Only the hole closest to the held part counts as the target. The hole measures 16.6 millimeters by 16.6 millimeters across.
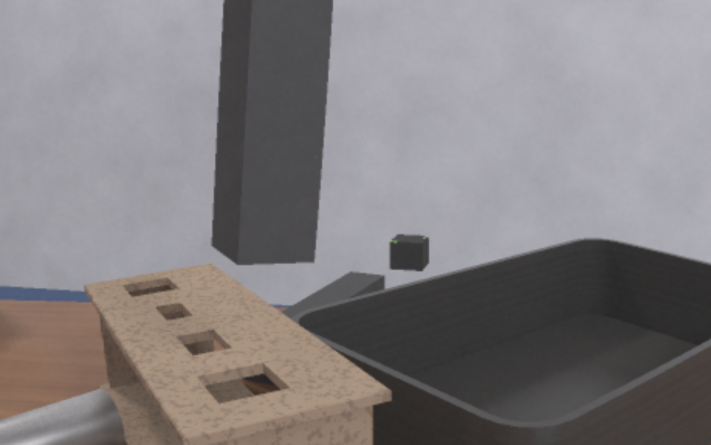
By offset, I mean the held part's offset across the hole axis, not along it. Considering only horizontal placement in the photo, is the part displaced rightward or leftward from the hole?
It's displaced rightward.

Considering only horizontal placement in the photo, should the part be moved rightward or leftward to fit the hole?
It should be moved leftward.

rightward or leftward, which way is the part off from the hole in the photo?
rightward

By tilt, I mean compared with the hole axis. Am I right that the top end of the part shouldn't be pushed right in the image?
Yes

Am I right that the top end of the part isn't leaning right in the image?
No

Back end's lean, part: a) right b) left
a

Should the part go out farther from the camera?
Yes

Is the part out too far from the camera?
No

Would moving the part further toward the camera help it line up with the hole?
No
